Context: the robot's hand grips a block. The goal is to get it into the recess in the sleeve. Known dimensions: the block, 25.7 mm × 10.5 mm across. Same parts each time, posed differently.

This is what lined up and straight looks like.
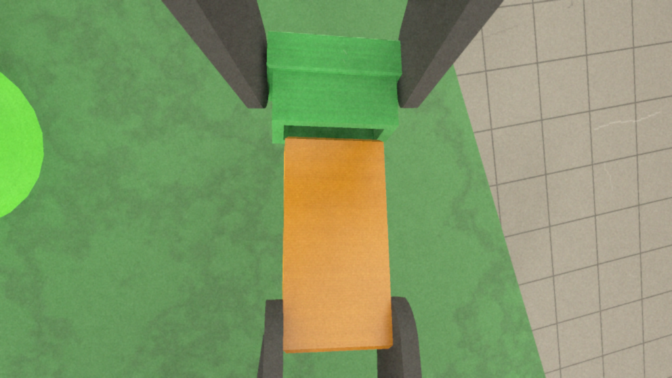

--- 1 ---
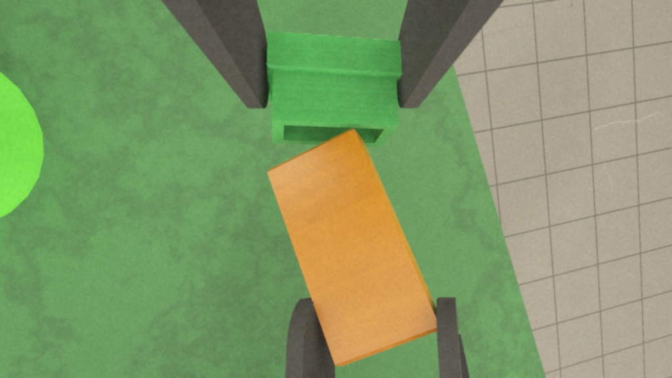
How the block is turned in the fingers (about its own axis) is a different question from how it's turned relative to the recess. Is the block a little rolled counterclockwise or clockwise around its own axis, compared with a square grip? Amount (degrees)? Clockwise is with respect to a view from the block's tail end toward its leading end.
clockwise, 0.4°

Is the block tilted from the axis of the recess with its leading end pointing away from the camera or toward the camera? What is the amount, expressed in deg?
away, 4.7°

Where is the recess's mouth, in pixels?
[332, 134]

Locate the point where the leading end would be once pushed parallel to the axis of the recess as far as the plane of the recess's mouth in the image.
[315, 135]
